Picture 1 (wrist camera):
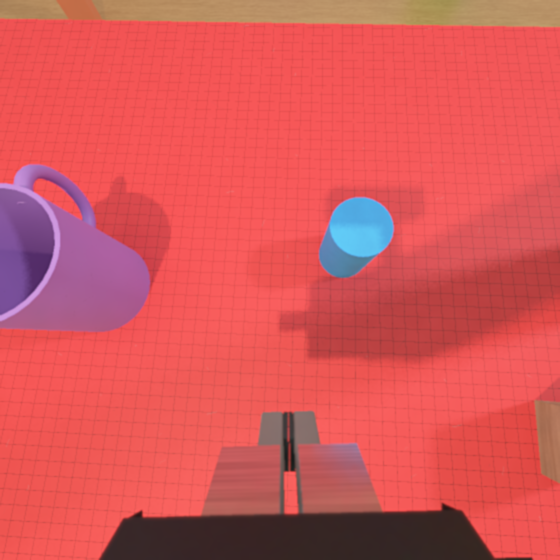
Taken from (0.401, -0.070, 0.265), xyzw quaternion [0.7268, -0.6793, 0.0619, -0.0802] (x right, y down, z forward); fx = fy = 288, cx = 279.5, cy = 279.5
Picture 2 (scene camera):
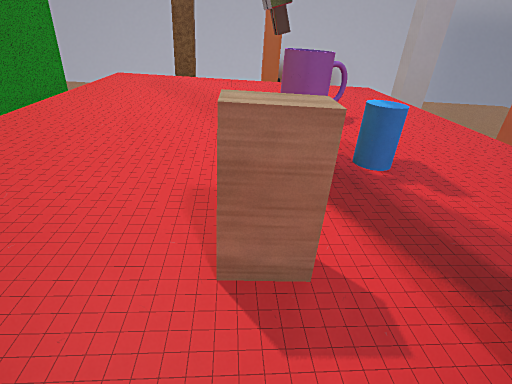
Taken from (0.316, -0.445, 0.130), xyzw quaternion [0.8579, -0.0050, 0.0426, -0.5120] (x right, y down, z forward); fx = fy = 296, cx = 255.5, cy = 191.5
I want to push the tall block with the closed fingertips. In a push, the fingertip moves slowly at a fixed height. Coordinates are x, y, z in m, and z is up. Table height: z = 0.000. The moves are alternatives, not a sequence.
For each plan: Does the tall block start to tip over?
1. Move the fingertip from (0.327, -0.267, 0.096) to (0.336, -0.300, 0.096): Yes.
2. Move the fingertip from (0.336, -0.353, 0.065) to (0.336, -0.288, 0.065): Yes.
